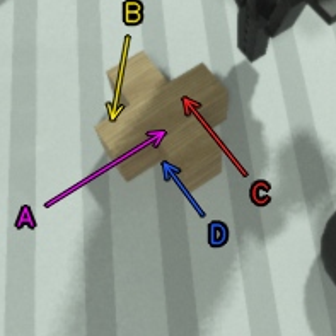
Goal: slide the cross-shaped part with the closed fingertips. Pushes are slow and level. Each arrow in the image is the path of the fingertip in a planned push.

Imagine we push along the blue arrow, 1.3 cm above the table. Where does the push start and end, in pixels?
From (202, 214) to (164, 163)

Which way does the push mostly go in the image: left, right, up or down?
up

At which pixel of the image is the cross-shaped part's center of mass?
(164, 122)

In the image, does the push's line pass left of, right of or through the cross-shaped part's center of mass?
Left of it

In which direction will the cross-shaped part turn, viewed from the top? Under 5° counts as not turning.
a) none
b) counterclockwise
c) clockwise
c
